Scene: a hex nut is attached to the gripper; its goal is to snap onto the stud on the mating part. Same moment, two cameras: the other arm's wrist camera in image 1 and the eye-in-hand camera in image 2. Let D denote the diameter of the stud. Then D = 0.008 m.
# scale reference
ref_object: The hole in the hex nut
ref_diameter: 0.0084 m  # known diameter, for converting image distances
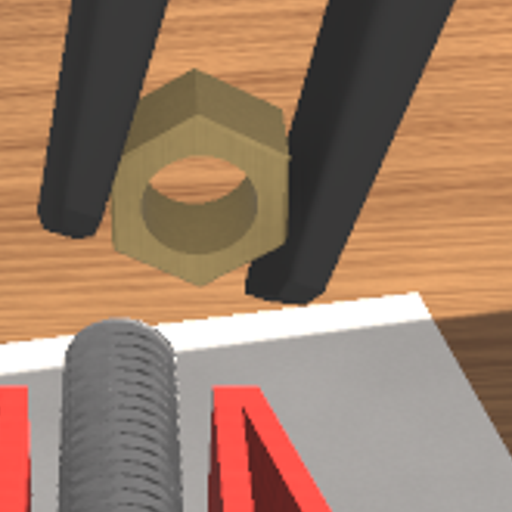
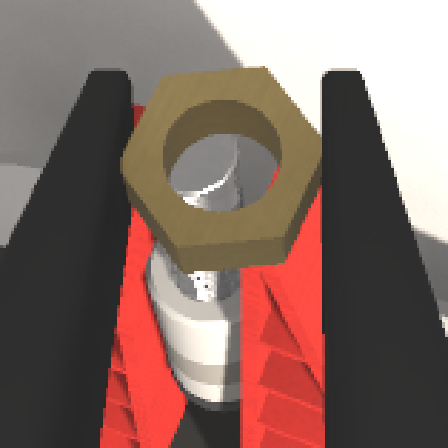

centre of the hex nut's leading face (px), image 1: (199,206)
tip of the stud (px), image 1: (119,360)
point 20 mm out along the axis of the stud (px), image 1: (118,201)
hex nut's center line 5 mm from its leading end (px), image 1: (196,169)
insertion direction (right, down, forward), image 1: [0.00, 0.66, -0.75]
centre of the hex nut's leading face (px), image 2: (225,186)
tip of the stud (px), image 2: (190,150)
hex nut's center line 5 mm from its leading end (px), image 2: (223,163)
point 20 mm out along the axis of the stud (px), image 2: (173,50)
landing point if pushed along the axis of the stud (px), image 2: (231,233)
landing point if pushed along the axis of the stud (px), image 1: (205,298)

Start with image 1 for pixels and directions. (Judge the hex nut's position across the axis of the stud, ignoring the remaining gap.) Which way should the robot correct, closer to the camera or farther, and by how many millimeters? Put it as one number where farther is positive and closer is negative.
+5.0 mm

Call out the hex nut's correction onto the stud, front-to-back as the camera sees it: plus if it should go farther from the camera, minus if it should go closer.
+5.0 mm

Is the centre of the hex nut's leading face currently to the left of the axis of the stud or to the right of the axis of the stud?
right

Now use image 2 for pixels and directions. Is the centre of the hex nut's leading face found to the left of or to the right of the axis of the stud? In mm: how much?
right, 2.3 mm
